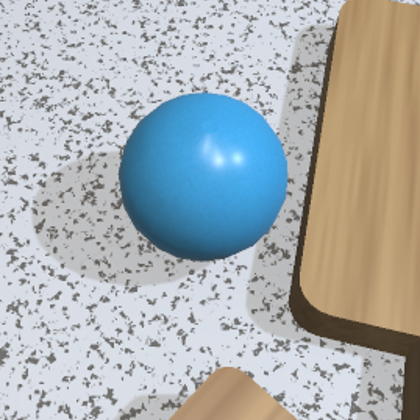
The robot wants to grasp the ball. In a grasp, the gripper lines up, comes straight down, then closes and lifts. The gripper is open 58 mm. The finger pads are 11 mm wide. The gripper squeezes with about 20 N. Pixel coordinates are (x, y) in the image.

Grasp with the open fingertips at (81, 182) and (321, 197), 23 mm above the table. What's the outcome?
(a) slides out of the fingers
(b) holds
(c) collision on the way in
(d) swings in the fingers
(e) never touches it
b
